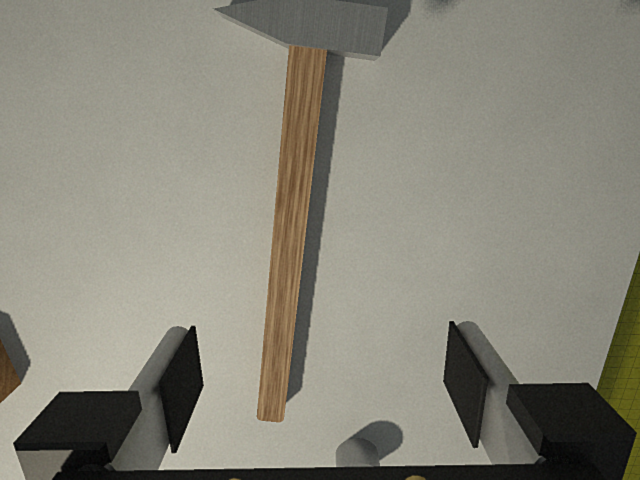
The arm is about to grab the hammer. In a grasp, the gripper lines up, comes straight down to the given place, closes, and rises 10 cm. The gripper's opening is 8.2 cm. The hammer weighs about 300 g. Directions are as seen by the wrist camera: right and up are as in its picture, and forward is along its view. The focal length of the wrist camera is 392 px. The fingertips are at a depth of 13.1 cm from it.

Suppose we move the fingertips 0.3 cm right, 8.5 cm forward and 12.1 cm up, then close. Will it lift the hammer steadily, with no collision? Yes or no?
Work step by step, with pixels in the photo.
Open fingertips: (253, 90) and (402, 87)
Their height above the table: 1.1 cm
Way in: clear.
The fingers overlap it by 0.5 cm from their tips.
Width at the pads: 1.9 cm
Once gripped, the pads press on it head-on.
Weight: about 300 g
Center of mass: (310, 71), 1.0 cm horizontally from the middle of where it's gripped
The pads can hold that.
Answer: Yes

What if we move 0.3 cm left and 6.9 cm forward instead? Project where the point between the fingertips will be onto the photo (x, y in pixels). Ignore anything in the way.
(315, 314)

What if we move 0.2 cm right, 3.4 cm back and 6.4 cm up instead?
(332, 135)

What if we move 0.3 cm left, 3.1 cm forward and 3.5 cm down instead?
(315, 417)

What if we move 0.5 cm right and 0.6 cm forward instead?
(336, 348)

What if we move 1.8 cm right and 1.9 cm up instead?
(376, 296)

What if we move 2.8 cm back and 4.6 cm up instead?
(323, 208)

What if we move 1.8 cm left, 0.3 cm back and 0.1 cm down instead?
(267, 360)
